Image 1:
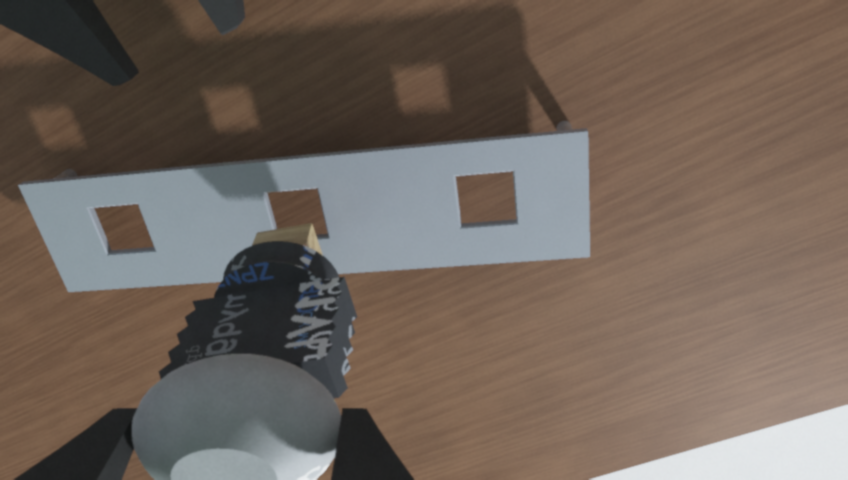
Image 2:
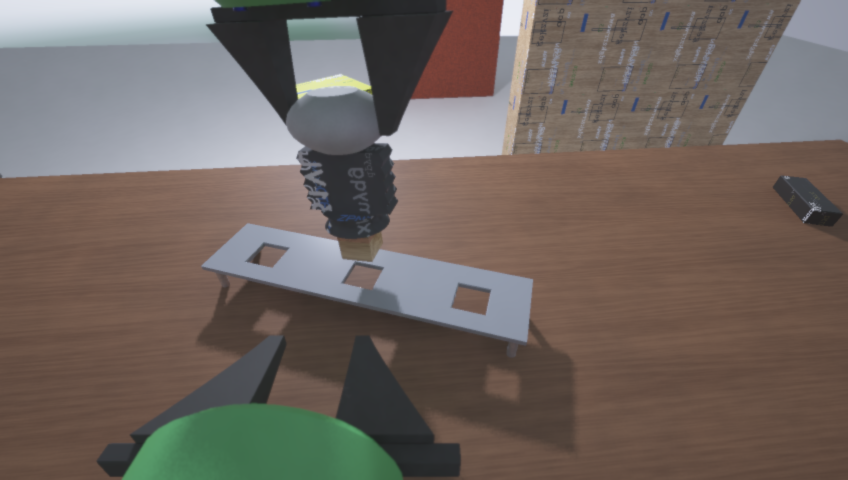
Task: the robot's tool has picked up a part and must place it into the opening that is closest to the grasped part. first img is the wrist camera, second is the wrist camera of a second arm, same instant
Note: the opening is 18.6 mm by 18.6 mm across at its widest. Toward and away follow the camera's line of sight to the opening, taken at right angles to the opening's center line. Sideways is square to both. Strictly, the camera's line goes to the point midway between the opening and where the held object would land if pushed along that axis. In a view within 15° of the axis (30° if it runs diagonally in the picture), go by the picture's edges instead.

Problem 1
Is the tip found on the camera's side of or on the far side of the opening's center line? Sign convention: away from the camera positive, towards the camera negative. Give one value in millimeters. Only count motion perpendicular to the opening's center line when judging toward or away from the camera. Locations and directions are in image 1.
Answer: 4
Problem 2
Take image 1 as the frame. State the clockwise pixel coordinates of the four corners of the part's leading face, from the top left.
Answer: (259, 231), (311, 223), (326, 266), (276, 274)
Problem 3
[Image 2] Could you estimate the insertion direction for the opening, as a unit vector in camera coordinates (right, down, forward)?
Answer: [0.00, 0.77, 0.64]
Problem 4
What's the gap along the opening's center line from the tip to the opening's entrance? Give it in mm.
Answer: 13 mm
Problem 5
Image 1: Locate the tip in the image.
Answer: (293, 249)
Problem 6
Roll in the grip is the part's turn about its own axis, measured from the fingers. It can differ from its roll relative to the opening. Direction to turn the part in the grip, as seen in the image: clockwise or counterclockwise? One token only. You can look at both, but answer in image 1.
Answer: clockwise
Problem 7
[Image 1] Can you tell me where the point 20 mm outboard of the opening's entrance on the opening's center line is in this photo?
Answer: (279, 244)
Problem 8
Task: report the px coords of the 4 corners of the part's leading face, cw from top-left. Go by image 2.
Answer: (354, 242), (382, 244), (372, 262), (343, 259)
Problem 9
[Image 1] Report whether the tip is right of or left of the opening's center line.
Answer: right
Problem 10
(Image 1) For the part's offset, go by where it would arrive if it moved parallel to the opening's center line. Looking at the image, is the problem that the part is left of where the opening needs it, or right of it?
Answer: It's right of it.
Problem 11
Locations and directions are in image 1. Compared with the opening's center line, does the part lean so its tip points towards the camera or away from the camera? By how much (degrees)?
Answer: 0°
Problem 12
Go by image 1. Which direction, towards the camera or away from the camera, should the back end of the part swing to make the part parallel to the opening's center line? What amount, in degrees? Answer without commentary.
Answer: 0°
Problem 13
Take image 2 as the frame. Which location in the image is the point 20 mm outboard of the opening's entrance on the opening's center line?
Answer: (359, 249)
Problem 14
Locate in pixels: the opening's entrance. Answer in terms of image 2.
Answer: (363, 275)
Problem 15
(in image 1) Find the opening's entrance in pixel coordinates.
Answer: (296, 215)
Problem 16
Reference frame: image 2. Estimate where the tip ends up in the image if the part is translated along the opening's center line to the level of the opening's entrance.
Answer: (365, 267)
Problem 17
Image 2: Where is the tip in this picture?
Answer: (363, 251)
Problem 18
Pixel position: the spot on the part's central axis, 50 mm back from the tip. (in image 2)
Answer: (347, 171)
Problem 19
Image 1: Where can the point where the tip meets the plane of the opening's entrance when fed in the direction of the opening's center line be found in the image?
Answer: (303, 230)
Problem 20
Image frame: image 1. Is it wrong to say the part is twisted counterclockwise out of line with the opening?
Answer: No
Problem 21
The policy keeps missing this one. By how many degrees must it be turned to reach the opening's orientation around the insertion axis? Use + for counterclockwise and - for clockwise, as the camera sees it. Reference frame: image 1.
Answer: -3°
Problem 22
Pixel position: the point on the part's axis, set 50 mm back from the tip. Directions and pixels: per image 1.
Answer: (261, 354)
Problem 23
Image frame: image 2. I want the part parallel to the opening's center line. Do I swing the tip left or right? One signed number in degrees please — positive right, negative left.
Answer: -2
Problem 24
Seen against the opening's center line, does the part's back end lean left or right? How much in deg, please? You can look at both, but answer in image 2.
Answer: left, 2°
